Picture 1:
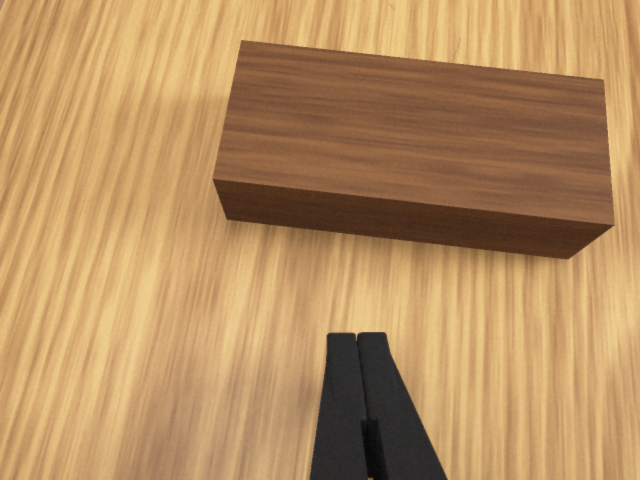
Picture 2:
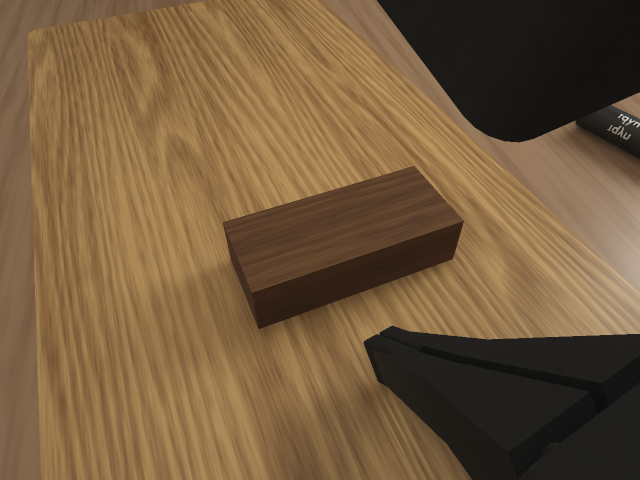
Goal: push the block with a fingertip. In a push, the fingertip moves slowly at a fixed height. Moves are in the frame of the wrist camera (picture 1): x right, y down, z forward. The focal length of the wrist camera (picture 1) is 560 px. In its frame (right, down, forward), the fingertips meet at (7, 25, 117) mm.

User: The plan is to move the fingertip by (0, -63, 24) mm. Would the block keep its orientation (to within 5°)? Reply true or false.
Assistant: false

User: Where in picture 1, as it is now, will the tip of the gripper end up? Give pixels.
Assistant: (350, 89)

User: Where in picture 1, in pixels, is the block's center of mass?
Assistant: (408, 152)

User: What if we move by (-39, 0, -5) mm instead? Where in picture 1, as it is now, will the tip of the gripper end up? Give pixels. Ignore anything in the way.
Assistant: (161, 366)

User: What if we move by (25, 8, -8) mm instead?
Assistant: (488, 410)

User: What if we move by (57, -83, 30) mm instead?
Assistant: (566, 20)

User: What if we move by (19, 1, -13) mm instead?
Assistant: (464, 381)
